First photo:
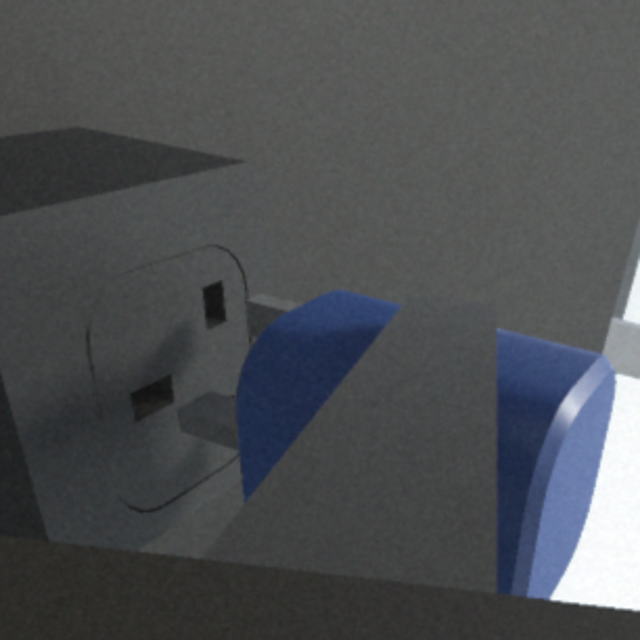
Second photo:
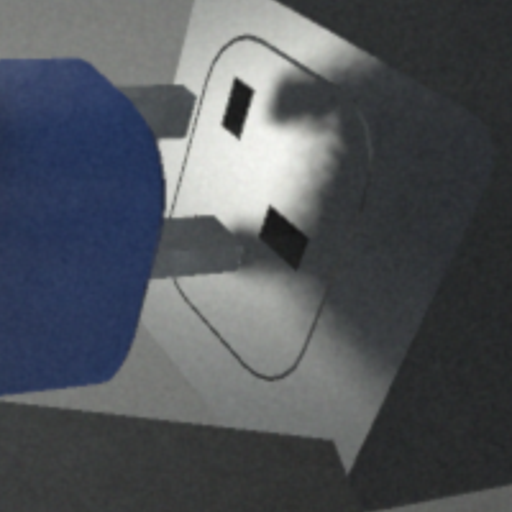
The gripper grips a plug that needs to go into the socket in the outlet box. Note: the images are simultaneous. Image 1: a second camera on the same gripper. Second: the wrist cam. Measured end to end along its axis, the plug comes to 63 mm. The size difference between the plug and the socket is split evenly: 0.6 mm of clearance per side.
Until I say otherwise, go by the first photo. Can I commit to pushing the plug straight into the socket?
Yes. It's lined up and straight, so slide it straight in.
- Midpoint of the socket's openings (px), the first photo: (184, 382)
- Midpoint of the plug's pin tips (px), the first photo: (222, 393)
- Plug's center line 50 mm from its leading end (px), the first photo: (489, 476)
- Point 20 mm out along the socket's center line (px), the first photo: (278, 413)
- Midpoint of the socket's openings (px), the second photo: (252, 210)
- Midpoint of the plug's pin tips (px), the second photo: (200, 214)
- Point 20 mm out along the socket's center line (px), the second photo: (124, 221)
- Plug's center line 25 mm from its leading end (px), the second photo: (31, 227)
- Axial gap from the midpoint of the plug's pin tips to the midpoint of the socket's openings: 8.1 mm
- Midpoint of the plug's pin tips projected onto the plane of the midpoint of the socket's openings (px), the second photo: (250, 210)
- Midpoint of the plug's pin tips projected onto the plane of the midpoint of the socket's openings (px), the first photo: (185, 381)
